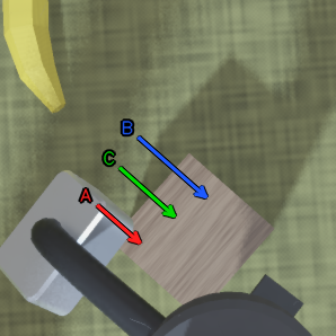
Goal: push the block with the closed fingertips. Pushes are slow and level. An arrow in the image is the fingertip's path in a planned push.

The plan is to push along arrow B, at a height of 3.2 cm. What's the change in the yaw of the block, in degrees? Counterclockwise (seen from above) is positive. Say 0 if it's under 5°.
-16
